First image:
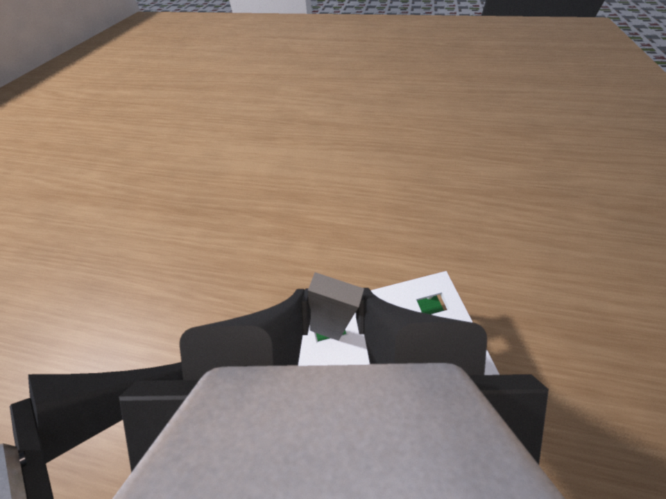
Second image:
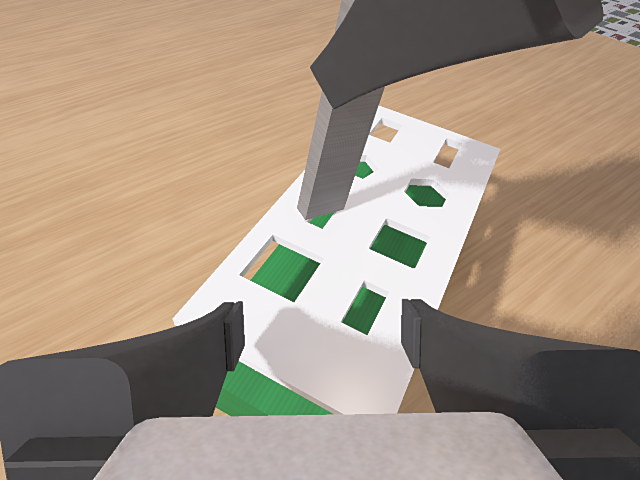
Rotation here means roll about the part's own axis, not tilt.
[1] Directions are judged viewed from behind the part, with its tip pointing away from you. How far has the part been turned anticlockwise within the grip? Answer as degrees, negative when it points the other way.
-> -19
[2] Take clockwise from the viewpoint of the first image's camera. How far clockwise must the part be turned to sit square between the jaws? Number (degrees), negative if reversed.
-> -19
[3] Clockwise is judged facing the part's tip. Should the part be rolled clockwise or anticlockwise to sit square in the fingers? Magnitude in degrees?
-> Clockwise, 19°
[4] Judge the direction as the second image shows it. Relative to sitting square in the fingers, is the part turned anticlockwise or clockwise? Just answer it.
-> Clockwise
